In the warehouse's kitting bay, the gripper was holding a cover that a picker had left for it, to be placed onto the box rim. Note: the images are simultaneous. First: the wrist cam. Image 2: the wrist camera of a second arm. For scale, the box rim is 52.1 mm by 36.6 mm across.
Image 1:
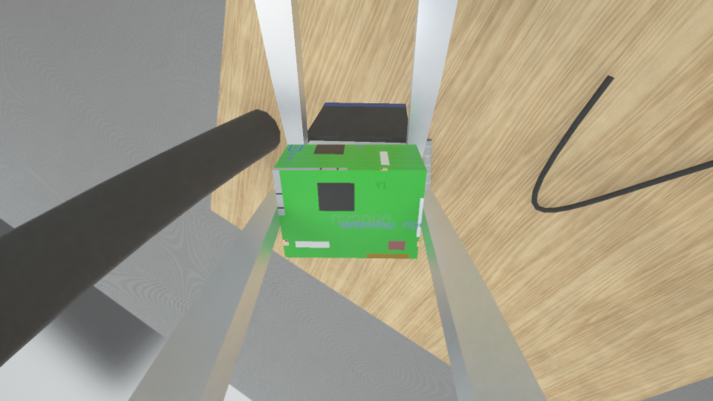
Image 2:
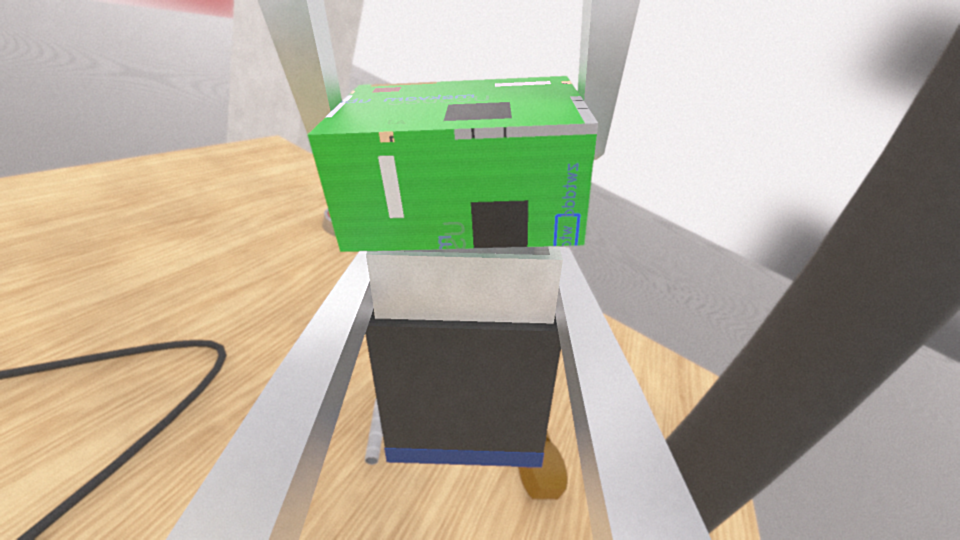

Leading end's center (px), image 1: (352,185)
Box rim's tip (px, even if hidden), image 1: (353,191)
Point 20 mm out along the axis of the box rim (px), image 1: (349,212)
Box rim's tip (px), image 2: (467,224)
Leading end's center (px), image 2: (465,207)
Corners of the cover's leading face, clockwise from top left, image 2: (377,179), (560,173), (584,246), (340,252)
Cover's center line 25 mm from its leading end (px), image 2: (458,113)
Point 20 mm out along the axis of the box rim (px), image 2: (467,159)
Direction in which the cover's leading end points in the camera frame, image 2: [0.05, 0.81, 0.58]
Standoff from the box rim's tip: 9.7 mm
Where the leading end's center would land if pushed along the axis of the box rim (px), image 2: (465,238)
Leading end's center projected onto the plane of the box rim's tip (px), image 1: (354,176)

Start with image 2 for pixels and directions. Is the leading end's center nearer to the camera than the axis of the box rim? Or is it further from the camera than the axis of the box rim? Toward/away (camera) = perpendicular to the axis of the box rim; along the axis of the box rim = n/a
Nearer

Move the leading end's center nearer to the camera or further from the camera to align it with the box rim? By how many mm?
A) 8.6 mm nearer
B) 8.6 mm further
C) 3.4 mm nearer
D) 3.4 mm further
B

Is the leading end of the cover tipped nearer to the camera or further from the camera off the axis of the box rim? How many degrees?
Further, 2.0 deg

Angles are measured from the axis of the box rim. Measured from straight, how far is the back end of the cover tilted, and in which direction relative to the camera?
2.0°, toward the camera

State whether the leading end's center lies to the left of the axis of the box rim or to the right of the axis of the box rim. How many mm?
Left, 0.6 mm

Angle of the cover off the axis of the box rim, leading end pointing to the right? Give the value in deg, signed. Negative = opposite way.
3.8

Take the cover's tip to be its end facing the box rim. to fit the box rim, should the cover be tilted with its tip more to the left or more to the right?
left

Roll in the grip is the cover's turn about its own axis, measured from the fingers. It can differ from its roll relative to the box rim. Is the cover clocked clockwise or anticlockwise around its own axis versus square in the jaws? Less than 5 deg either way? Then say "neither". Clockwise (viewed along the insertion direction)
neither

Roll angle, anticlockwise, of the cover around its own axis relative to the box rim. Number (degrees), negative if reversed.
0.0

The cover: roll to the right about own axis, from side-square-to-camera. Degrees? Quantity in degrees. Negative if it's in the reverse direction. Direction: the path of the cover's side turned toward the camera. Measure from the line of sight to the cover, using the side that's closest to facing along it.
-4.8

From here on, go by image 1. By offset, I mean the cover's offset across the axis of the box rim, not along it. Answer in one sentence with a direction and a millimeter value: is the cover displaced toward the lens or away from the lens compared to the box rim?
It is displaced 8.5 mm toward the lens.

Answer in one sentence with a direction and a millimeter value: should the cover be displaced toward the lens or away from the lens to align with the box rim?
It should be displaced 8.5 mm away from the lens.
